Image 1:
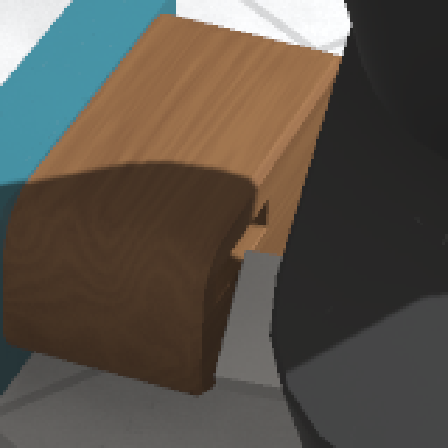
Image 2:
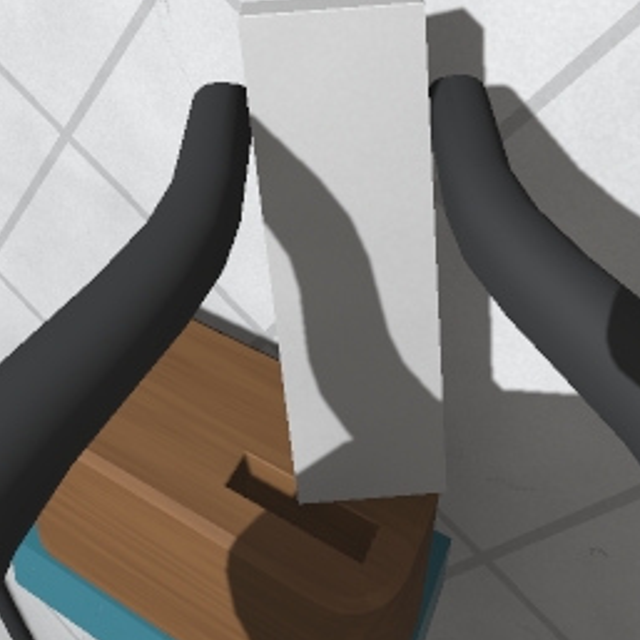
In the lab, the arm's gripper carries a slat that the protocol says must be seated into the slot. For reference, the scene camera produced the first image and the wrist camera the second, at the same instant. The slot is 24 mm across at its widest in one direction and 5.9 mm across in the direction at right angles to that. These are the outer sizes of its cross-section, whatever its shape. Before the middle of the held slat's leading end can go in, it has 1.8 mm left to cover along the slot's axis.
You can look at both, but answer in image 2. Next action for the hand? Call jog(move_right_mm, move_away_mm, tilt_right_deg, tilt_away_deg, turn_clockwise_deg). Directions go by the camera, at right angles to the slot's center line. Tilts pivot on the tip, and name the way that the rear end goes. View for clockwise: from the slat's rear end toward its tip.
jog(-10.9, -3.2, 8, -4, 27)
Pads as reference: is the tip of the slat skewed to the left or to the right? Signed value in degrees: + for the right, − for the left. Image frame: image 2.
3
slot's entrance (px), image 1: (242, 251)
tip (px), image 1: (230, 319)
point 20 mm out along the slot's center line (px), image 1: (357, 281)
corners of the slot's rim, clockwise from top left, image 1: (268, 198), (267, 227), (214, 306), (215, 277)
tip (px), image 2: (372, 483)
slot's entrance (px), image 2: (300, 504)
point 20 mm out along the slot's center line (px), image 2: (305, 415)
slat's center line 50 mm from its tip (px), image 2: (349, 219)
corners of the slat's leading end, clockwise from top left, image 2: (299, 474), (442, 463), (446, 492), (298, 504)
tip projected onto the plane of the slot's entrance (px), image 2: (371, 490)
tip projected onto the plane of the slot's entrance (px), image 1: (220, 316)
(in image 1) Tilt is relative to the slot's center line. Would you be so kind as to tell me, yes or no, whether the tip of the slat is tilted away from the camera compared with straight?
No
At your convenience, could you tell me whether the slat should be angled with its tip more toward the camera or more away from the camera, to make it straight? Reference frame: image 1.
Away
